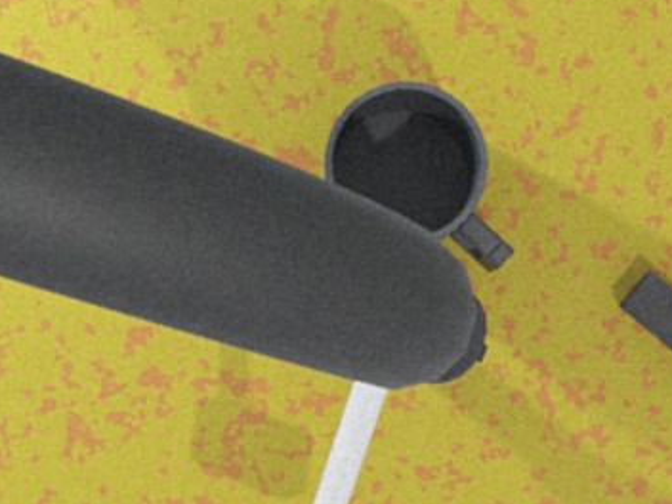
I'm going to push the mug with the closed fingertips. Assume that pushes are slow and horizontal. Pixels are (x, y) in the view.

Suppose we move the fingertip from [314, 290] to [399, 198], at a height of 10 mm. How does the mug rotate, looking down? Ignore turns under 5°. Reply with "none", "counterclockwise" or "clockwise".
none
